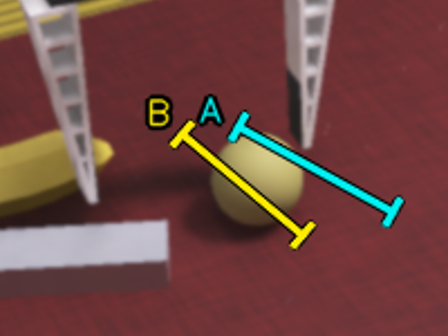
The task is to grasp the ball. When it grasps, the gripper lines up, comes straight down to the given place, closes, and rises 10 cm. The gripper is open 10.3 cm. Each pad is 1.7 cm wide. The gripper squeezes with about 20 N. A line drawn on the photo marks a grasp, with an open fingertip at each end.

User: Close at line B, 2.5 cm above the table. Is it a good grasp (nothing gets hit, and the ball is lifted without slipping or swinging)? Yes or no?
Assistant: Yes
